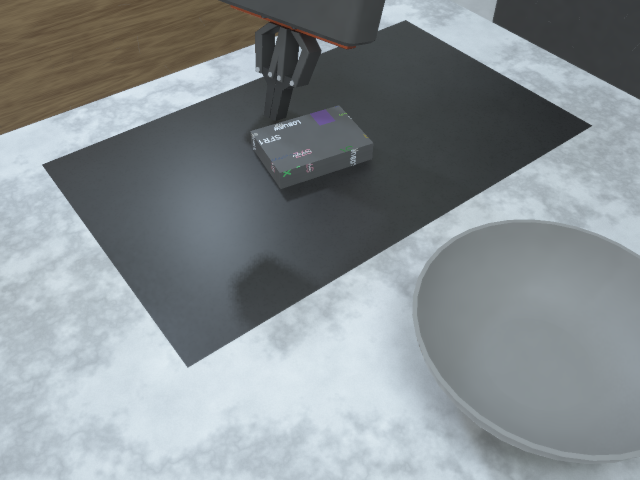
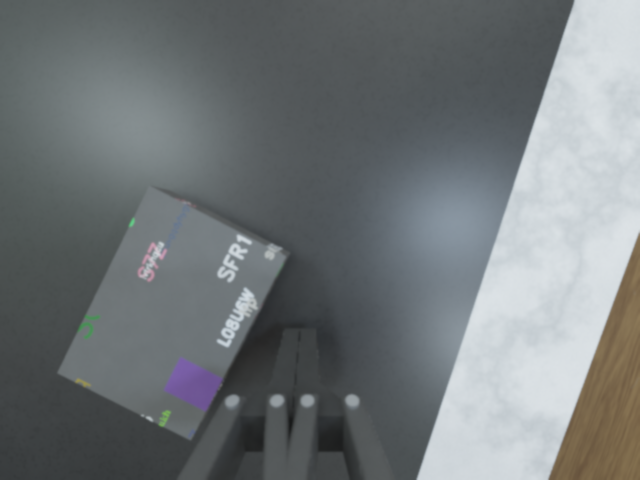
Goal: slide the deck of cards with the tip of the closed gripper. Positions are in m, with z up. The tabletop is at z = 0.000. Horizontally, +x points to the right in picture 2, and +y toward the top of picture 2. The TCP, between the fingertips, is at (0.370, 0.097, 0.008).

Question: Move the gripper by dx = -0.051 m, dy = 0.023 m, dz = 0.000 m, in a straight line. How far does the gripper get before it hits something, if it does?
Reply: About 0.015 m

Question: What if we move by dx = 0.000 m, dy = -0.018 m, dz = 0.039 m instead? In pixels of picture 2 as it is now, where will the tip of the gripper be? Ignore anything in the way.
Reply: (294, 436)
